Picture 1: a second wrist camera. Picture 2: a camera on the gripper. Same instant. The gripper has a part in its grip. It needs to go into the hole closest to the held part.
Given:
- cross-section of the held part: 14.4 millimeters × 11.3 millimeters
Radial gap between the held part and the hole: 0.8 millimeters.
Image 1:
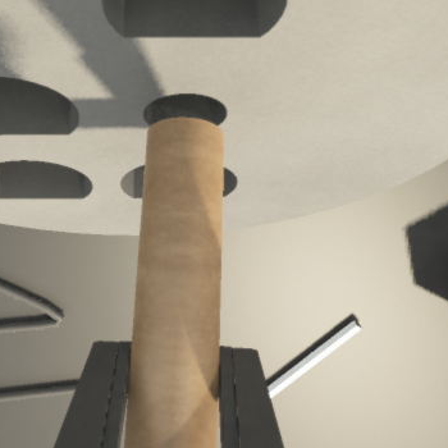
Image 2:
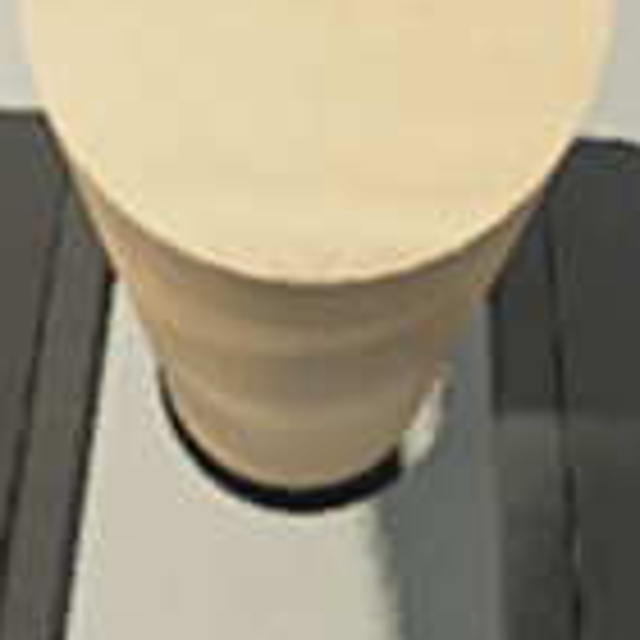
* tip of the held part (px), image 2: (299, 338)
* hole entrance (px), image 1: (185, 114)
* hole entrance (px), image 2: (303, 355)
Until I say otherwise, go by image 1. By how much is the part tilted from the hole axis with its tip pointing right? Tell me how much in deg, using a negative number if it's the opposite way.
4
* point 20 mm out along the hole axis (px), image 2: (277, 315)
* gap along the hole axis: 4.2 mm
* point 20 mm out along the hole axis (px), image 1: (187, 214)
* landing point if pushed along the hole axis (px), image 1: (185, 116)
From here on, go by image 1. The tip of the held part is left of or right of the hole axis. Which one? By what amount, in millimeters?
0.0 mm
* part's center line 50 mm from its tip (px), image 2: (305, 202)
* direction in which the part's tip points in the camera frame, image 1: [0.05, -0.90, 0.43]
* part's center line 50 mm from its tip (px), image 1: (171, 420)
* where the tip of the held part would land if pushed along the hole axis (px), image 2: (304, 345)
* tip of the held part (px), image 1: (185, 135)
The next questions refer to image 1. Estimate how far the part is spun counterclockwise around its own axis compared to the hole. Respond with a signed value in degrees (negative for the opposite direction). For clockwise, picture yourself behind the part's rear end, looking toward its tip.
1
